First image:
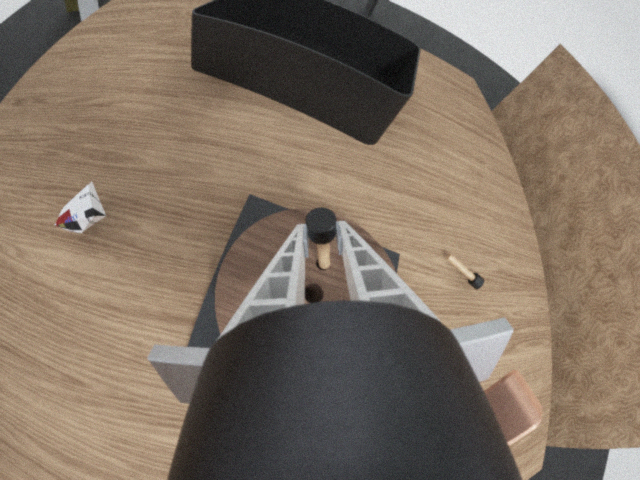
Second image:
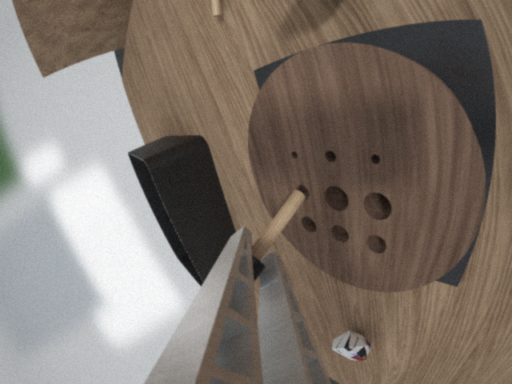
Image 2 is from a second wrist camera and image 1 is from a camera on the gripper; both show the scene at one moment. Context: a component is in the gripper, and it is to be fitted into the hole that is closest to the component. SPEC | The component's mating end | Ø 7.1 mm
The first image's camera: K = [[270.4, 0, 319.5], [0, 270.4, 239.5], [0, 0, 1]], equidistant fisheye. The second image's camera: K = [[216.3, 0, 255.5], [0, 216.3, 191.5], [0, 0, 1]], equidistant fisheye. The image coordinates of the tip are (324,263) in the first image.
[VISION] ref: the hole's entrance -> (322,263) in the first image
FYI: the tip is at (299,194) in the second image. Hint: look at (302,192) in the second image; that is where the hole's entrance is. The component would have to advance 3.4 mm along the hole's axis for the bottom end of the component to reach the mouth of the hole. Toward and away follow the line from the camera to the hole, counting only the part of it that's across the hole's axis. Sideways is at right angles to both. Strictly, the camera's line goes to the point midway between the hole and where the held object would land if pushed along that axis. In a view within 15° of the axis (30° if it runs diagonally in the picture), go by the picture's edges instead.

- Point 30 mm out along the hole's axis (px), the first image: (338,248)
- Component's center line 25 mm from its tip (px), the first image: (322,245)
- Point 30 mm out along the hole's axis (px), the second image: (262,221)
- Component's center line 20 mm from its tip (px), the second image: (277,224)
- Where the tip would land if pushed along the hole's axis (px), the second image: (303,191)
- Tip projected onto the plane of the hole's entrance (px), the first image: (322,265)

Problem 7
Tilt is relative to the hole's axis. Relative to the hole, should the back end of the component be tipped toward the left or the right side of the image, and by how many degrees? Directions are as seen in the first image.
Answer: Toward the right side, 20 degrees

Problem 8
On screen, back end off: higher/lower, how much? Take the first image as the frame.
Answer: Higher, 7°

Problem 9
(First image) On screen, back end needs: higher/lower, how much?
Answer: Lower, 7°

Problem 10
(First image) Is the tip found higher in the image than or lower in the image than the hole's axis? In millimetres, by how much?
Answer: 0.9 mm lower
